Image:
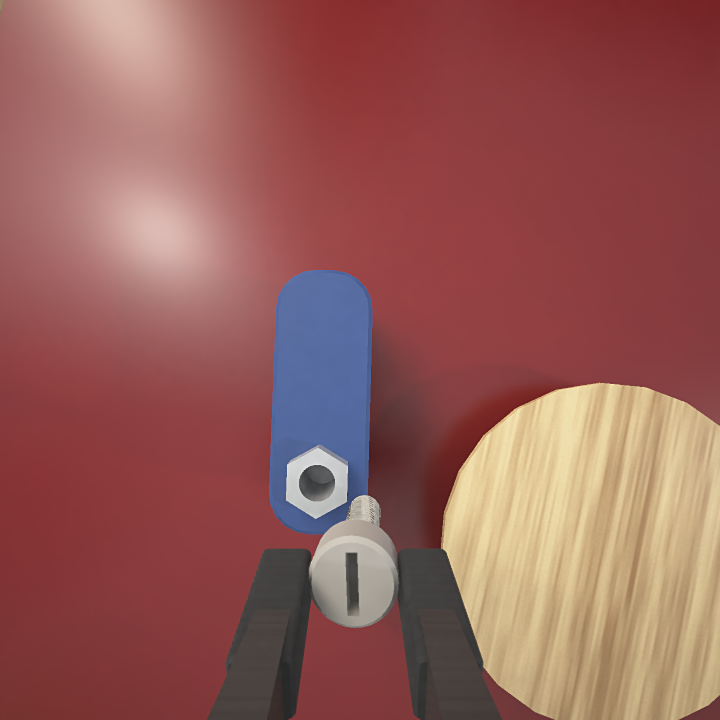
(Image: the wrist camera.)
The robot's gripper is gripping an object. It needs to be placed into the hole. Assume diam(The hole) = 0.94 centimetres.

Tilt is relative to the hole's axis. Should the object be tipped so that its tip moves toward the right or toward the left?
Its tip should move toward the left.
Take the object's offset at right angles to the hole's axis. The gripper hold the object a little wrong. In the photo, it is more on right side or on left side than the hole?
Right side
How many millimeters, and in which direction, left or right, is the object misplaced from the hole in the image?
12.8 mm, right
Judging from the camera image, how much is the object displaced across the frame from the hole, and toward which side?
12.8 mm toward the right
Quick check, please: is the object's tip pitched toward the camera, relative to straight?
Yes
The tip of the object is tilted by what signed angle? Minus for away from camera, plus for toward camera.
+2°
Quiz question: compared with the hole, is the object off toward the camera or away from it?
Away from it
